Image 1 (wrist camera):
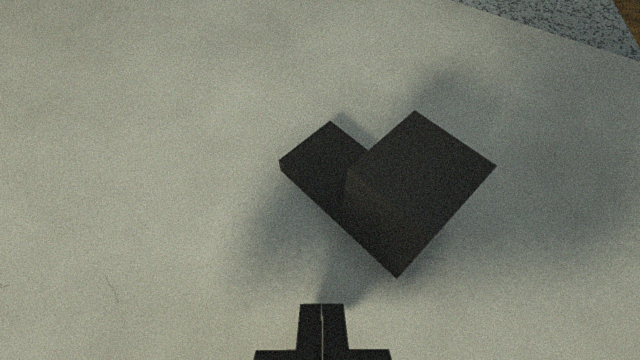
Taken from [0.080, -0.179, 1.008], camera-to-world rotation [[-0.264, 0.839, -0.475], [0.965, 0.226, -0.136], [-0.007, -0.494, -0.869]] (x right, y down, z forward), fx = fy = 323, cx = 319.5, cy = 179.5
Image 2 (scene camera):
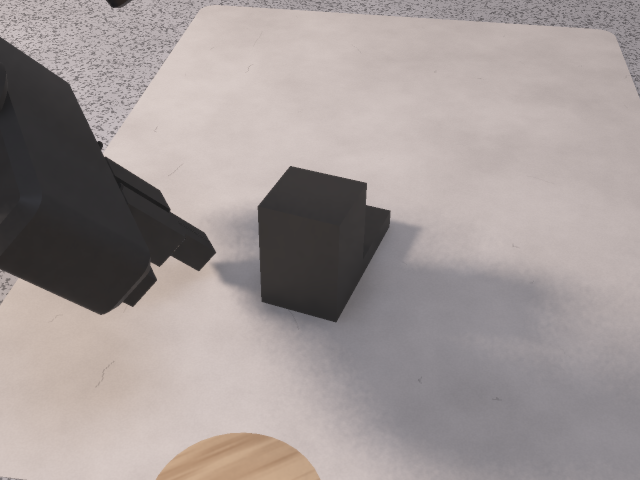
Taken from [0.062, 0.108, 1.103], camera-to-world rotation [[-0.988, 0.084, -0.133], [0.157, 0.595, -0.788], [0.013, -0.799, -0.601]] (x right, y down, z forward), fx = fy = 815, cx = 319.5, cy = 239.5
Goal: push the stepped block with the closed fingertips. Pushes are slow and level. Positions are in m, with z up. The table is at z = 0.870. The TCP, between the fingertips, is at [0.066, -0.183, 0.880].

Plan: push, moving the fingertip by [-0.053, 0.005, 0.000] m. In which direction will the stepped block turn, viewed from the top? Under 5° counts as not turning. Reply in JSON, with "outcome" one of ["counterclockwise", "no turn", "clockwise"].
{"outcome": "clockwise"}

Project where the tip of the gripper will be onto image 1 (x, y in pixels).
[363, 195]

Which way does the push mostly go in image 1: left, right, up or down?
up

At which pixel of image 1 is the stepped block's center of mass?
[388, 194]

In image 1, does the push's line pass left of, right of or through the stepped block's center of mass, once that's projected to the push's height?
Left of it

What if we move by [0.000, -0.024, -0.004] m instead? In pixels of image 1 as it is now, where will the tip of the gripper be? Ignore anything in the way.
[261, 300]

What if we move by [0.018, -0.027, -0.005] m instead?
[238, 350]

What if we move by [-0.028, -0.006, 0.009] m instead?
[326, 235]

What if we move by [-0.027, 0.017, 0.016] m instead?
[389, 245]
